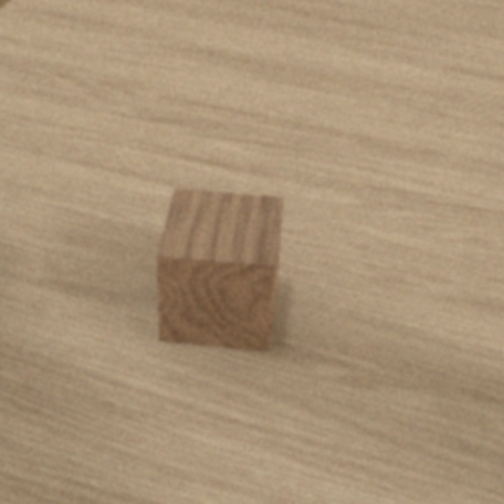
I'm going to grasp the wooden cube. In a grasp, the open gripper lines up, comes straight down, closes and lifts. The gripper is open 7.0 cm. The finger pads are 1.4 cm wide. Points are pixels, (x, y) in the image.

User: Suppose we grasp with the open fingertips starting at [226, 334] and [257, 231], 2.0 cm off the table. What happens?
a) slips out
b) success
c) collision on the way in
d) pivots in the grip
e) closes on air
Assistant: b
